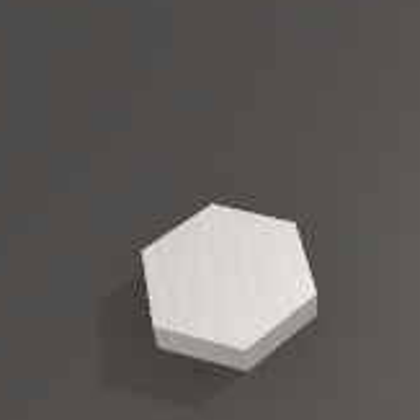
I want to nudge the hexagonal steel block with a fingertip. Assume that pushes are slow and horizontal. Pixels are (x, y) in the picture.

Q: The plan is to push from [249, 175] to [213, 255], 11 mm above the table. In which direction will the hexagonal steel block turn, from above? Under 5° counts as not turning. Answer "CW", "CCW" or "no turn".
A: CCW

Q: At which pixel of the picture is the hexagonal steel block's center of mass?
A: [228, 283]
